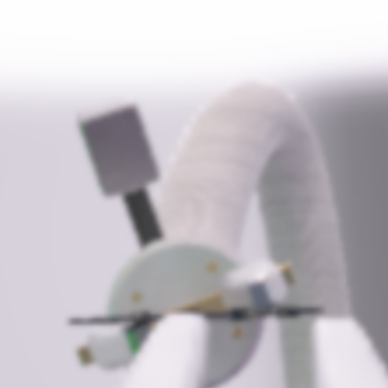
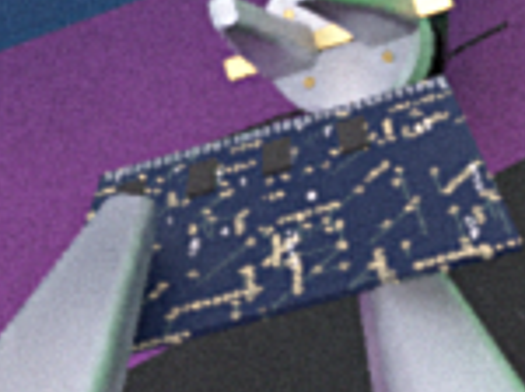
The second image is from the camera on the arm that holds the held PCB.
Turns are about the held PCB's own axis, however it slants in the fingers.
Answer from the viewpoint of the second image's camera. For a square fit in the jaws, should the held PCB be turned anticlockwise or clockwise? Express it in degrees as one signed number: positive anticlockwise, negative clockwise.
-19
